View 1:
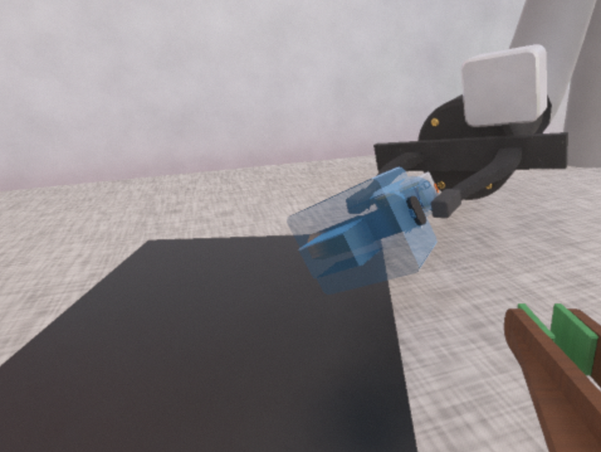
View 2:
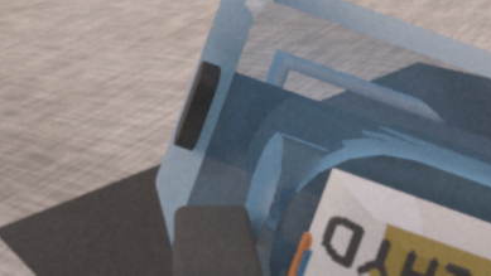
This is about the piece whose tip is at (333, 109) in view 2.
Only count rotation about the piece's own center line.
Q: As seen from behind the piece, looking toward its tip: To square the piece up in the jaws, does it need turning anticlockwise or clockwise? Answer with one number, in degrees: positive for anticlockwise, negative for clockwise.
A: 20.3
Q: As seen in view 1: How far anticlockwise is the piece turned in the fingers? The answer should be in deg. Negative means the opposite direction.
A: 20.3
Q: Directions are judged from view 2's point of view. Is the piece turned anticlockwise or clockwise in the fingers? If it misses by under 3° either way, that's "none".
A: clockwise
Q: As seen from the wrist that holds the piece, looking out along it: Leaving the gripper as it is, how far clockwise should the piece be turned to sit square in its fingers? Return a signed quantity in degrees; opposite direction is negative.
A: -20.3
